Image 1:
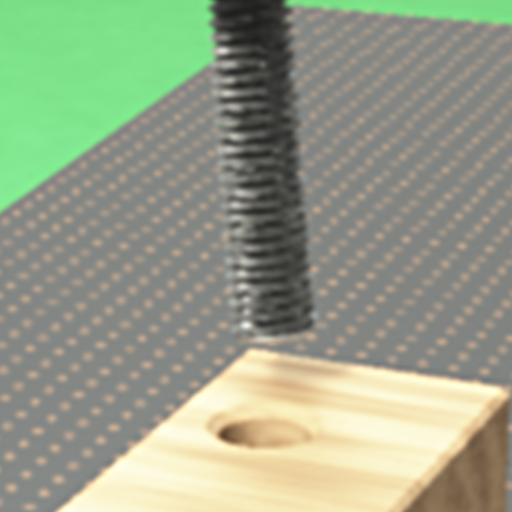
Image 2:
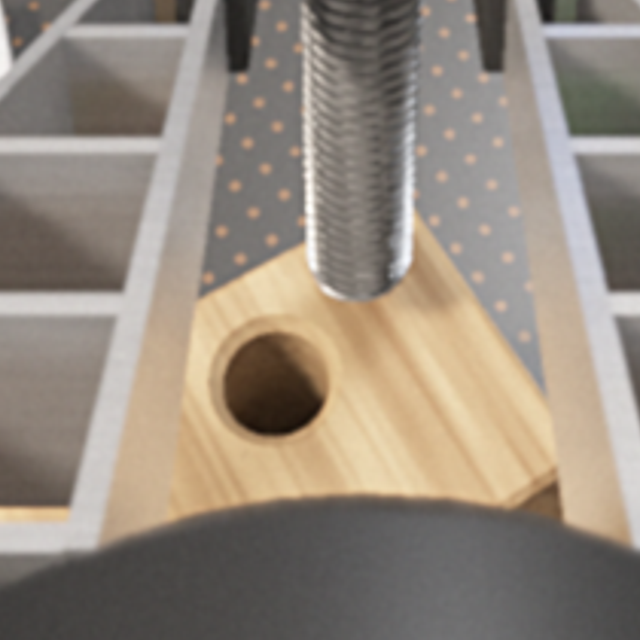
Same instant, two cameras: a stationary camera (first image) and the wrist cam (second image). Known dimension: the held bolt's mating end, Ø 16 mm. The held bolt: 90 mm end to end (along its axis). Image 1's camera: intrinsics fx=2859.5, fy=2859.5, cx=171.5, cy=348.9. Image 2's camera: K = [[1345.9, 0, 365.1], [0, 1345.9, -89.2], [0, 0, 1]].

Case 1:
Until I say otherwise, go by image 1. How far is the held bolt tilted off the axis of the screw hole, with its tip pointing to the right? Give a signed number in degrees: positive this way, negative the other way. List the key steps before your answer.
Tip at (275, 333)
50 mm back along its center line: (253, 63)
If it were straight, that would be at (275, 69)
The difference has a component of 21.8 px to the left
At about 5.62 px/mm, that's 21.8 / 5.62 = 3.9 mm
Its top leans asin(3.9 / 50) = 4° that way, so its tip points to the right
Final answer: 4

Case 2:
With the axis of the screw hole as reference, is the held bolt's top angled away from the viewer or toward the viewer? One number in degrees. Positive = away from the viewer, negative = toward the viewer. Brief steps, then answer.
If it were straight, the held bolt would be seen about 69° from end-on
It's seen about 76° from end-on
Its top leans 76 - 69 = 7° away from the viewer, so its tip points toward the viewer
Final answer: 7

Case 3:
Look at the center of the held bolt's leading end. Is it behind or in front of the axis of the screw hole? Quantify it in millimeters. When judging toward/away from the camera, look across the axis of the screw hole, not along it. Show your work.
Image 1: tip at (275, 333), screw hole at (264, 425)
Image 2: tip at (358, 262), screw hole at (275, 378)
Let g be the gap along the axis, d the offset away from image 1's camera, and s the offset to the right in image 1
s ≈ 2.0 mm
In image 1 it looks 16.9 mm out along the axis: 0.92 g + 0.39 d = 16.9
In image 2 it looks 15.0 mm across the axis (right is positive): 0.71 d + 0.7 s = 15.0
Solving: g = 10.2 mm, d = 19.2 mm
Final answer: behind, 19.2 mm
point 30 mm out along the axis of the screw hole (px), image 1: (264, 267)
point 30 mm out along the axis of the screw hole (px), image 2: (264, 291)
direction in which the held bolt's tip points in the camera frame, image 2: [-0.01, 0.77, 0.64]
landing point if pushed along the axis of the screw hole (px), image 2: (358, 291)
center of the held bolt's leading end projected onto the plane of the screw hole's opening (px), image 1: (275, 385)

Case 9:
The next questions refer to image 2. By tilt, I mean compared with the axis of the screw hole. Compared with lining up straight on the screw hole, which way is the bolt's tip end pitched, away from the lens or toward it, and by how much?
Toward the lens, 9°
